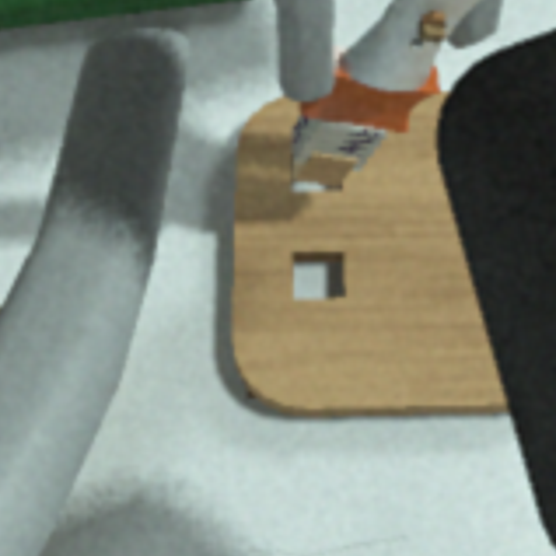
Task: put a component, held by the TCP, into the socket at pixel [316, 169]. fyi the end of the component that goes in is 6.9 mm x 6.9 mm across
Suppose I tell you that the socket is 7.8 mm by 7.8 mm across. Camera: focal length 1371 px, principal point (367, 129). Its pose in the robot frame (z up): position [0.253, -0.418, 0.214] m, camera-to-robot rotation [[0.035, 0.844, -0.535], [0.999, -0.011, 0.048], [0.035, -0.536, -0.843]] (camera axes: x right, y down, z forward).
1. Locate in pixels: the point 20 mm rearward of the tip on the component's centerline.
(366, 92)
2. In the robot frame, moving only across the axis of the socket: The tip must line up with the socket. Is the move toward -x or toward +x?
-x
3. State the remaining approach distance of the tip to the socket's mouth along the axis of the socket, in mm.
12.2 mm
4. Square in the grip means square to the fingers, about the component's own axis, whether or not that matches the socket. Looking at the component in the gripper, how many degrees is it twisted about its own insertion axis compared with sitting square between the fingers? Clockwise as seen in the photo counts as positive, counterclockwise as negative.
21°
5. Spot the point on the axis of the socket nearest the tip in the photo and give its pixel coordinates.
(317, 127)
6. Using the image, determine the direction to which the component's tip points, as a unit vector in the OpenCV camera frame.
[-0.39, 0.52, 0.76]
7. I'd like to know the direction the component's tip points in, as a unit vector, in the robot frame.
[0.01, -0.36, -0.93]
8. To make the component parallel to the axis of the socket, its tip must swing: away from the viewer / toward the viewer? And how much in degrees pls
away, 1°
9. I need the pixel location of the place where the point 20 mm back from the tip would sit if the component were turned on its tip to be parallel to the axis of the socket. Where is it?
(314, 89)
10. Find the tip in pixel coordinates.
(313, 166)
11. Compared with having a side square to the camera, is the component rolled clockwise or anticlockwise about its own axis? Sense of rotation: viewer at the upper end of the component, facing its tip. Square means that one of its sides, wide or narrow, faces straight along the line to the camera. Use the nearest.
anticlockwise
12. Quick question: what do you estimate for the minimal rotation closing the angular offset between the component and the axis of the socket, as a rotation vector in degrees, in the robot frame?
[21, 1, 0]
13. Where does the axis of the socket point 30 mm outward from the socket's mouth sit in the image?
(317, 58)
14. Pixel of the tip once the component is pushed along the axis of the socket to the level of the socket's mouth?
(313, 206)
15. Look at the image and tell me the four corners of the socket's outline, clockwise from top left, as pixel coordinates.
(291, 148), (341, 147), (342, 190), (292, 191)
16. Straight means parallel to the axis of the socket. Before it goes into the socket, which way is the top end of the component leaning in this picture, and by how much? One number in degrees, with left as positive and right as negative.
-21°
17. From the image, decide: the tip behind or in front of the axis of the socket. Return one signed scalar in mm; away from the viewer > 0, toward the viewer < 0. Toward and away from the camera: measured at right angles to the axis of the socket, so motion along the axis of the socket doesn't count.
-6.7
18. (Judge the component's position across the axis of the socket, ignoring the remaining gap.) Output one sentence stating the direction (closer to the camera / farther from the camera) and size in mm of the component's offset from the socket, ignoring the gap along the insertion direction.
The component is 6.7 mm closer to the camera.
